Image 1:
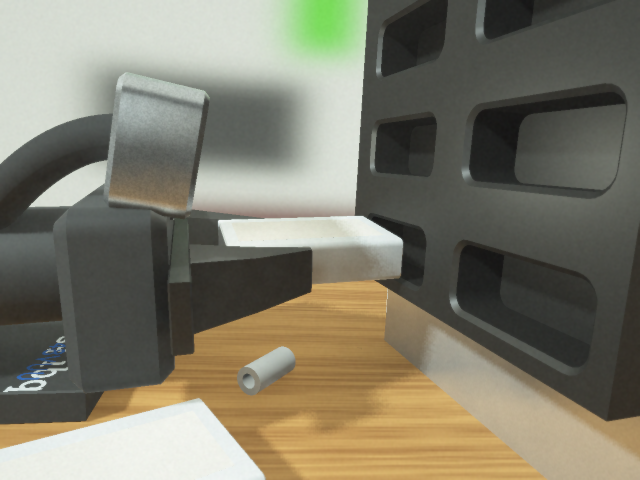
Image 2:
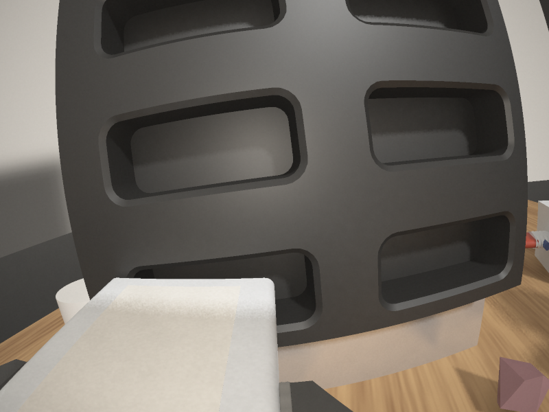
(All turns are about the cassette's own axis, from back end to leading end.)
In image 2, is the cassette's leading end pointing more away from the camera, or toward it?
away
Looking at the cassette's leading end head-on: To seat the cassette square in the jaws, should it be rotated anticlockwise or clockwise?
clockwise
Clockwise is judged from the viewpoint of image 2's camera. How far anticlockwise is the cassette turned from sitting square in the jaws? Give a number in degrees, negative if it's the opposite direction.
-2
